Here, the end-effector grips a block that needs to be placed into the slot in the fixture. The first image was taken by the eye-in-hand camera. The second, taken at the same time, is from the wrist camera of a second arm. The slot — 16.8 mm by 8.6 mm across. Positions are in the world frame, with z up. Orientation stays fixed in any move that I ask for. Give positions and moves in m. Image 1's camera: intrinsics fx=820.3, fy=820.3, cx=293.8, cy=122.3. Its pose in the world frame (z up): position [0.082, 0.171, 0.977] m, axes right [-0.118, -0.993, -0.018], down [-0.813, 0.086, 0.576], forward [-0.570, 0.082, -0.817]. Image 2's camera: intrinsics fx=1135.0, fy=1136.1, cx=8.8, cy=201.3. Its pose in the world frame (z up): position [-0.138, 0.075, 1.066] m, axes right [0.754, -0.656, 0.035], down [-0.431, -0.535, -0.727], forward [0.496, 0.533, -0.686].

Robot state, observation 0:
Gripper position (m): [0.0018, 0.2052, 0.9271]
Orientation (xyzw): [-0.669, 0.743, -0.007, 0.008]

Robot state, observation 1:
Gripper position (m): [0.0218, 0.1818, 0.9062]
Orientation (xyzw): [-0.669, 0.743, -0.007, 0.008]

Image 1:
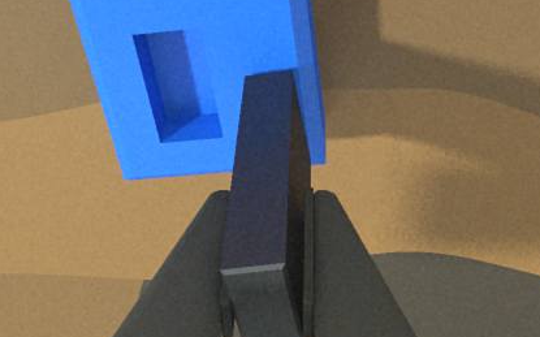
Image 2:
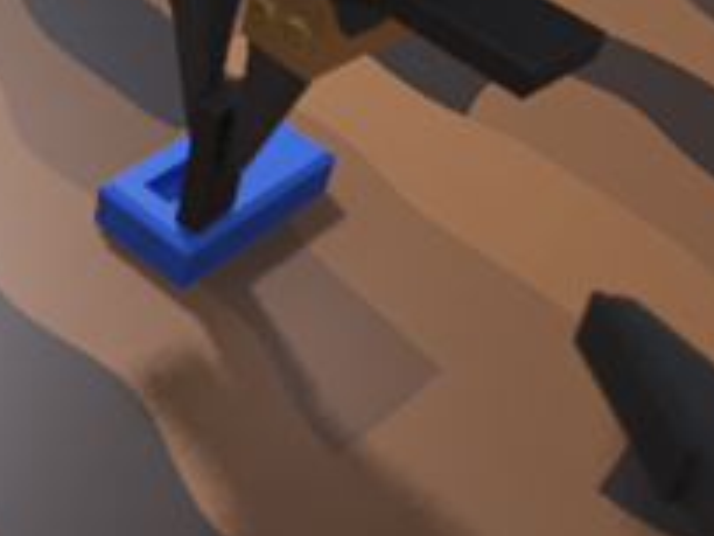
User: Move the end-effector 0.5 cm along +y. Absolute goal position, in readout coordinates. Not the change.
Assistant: [0.0218, 0.1868, 0.9062]
